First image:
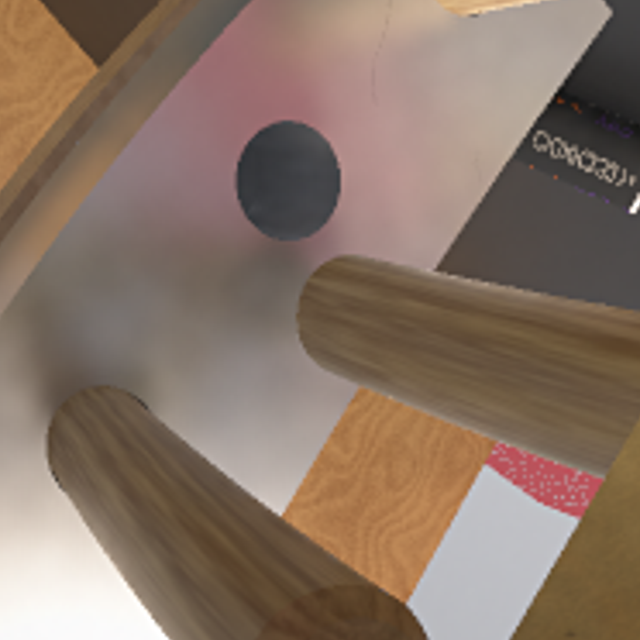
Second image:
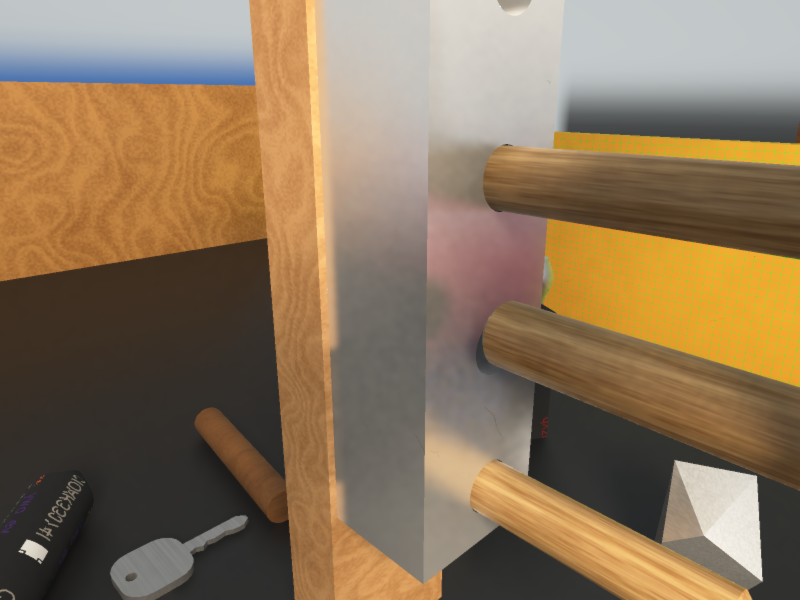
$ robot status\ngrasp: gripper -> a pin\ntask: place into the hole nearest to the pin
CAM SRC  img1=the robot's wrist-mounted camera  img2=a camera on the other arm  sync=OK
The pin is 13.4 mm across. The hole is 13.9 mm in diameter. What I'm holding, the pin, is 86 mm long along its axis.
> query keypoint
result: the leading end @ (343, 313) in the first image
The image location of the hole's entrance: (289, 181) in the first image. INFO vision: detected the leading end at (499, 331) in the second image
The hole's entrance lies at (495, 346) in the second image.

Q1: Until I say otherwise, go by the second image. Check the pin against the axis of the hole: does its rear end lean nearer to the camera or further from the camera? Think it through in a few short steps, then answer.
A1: If it were straight, the pin would be seen about 57° from end-on
It's seen about 54° from end-on
Its rear end leans 57 - 54 = 3° nearer to the camera, so its leading end points further from the camera
So: Nearer
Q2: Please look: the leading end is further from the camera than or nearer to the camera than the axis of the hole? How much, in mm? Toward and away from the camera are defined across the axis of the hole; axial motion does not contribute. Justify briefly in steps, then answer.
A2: The second image: leading end at (499, 331), hole at (495, 346)
The first image: leading end at (343, 313), hole at (289, 181)
Let g be the gap along the axis, d the offset away from the second image's camera, and s the offset downward in the second image
s ≈ -3.3 mm
In the second image it looks -0.3 mm out along the axis: 0.84 g + 0.55 d + 0.01 s = -0.3
In the first image it looks 14.2 mm across the axis (down is positive): -0.91 d - 0.42 s = 14.2
Solving: g = 8.9 mm, d = -14.1 mm
So: 14.1 mm nearer
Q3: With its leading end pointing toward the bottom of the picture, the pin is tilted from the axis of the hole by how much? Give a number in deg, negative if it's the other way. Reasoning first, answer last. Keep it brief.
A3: Leading end at (499, 331)
50 mm back along its center line: (772, 428)
If it were straight, that would be at (777, 423)
The difference has a component of 6.1 px toward the bottom of the picture
At about 7.0 px/mm, that's 6.1 / 7.0 = 0.9 mm
Its rear end leans asin(0.9 / 50) = 1° that way, so its leading end points toward the top of the picture
So: -1
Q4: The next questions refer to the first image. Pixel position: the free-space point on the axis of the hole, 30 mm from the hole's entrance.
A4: (418, 188)
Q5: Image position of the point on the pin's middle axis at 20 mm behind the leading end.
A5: (443, 345)
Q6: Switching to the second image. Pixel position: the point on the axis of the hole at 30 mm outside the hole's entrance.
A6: (618, 389)
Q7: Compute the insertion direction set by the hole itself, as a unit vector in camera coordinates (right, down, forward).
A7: [-0.70, -0.23, 0.68]
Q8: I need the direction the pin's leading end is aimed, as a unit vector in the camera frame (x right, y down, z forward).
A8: [-0.67, -0.24, 0.70]
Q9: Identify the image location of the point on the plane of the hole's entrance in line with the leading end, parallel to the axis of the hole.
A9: (464, 319)
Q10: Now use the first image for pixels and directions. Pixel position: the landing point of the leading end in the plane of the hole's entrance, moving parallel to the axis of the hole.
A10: (310, 303)
